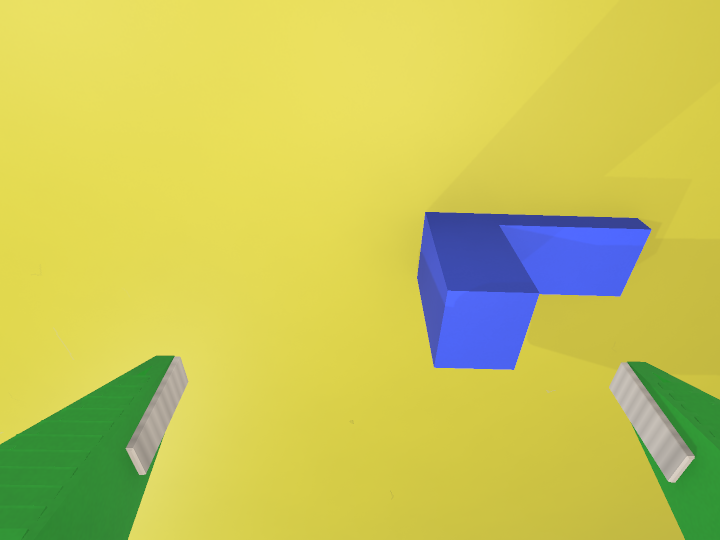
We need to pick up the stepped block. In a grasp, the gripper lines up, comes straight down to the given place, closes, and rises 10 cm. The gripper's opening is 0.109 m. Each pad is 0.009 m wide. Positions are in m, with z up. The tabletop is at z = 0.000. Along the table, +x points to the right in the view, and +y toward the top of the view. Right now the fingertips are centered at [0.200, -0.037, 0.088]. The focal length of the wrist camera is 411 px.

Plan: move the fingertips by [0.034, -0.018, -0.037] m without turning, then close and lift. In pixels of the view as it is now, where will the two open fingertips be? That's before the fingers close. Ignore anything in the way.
[329, 327] and [638, 331]

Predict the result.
It's held firmly, and lifts cleanly.
